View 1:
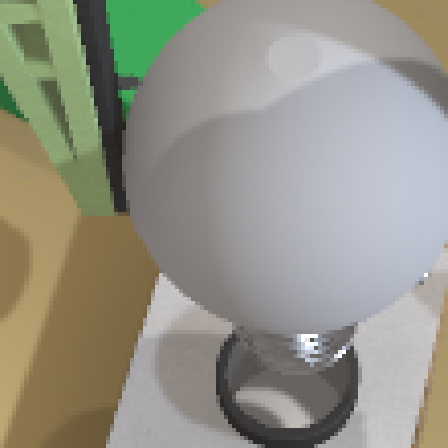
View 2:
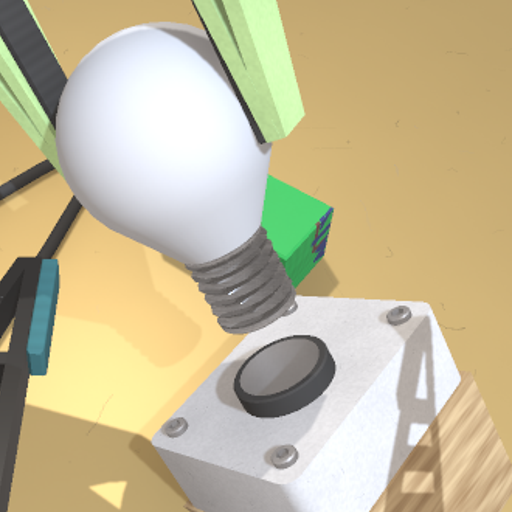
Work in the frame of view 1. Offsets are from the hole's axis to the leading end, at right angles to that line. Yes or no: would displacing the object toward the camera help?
Yes
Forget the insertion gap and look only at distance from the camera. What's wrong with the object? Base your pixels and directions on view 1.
Too far from the camera.
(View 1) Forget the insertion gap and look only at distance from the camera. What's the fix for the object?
Move it toward the camera.
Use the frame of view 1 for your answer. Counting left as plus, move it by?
1 mm
